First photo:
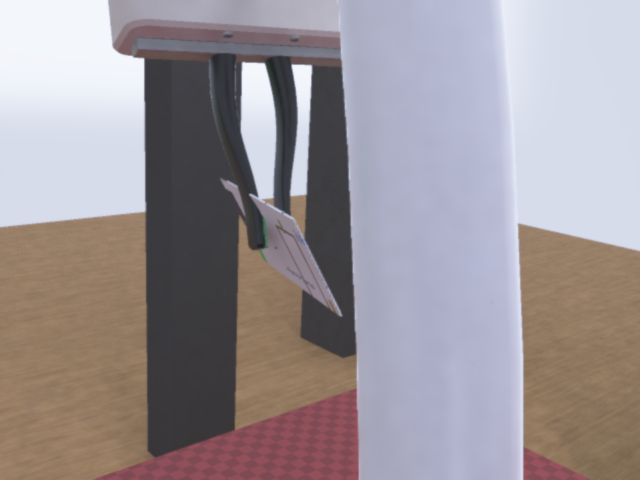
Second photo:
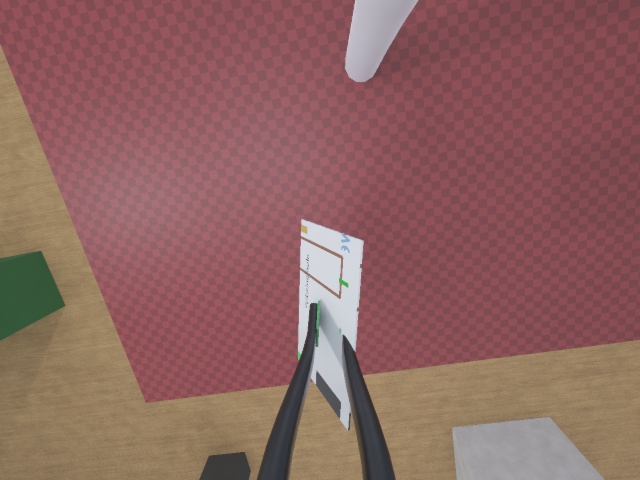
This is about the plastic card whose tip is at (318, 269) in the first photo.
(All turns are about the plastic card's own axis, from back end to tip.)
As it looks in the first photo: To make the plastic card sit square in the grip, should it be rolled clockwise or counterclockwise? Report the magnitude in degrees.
clockwise, 30°
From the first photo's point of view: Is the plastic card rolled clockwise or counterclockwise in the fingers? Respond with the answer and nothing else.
counterclockwise
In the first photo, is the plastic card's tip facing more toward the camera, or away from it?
toward
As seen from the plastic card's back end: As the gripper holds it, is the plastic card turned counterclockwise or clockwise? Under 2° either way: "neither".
clockwise
